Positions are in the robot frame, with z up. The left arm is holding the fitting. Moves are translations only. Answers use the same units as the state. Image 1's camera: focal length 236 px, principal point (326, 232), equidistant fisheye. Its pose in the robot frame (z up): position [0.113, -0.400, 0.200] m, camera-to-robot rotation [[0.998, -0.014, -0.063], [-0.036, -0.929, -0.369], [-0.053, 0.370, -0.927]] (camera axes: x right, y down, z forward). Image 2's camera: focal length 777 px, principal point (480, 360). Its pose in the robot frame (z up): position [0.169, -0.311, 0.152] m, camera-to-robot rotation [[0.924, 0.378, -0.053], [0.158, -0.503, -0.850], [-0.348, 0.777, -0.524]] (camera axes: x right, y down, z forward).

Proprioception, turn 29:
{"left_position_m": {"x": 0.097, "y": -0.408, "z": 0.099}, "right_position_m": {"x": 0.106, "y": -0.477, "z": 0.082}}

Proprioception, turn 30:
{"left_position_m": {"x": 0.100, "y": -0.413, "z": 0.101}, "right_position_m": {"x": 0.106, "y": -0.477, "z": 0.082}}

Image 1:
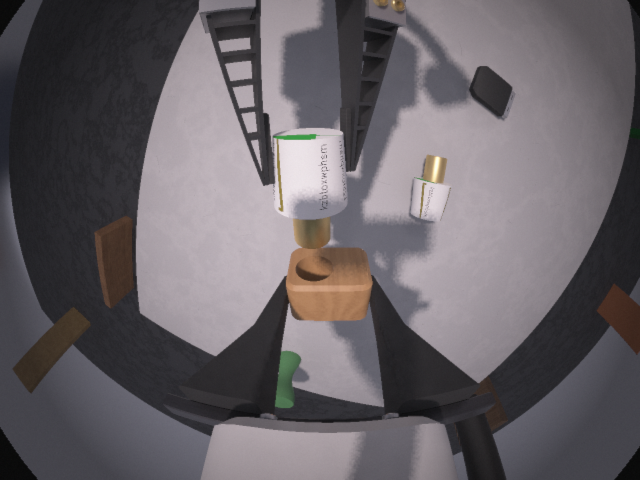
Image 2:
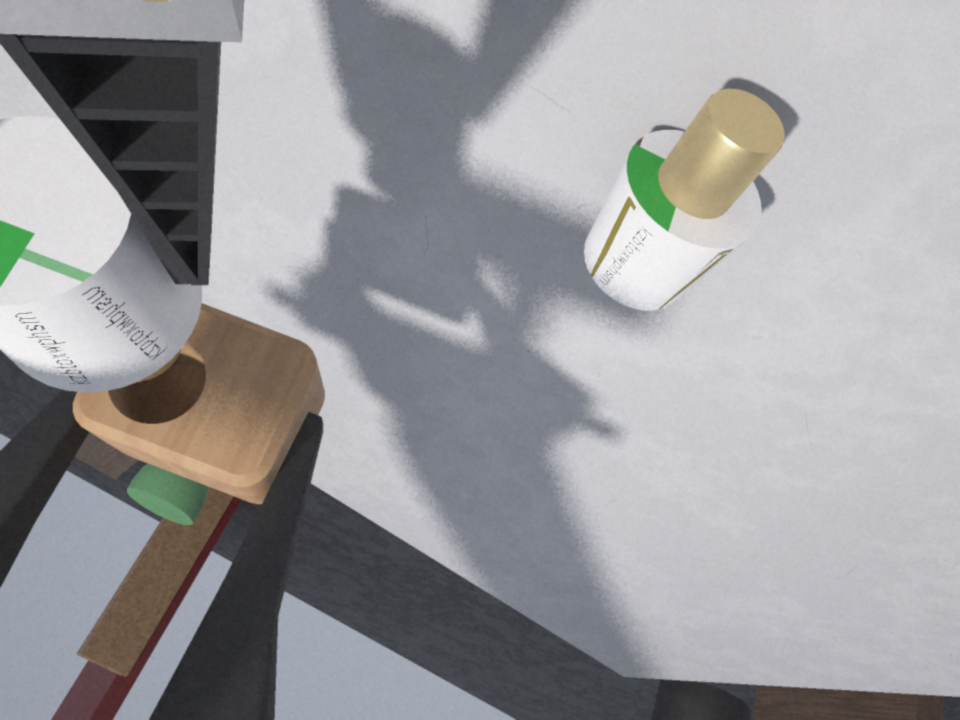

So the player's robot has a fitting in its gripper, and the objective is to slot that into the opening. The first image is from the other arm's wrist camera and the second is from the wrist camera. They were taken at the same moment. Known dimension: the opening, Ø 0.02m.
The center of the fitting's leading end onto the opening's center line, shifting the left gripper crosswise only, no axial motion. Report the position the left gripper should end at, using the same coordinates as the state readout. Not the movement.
{"x": 0.100, "y": -0.414, "z": 0.103}
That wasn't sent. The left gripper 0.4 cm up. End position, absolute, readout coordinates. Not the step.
{"x": 0.100, "y": -0.413, "z": 0.105}
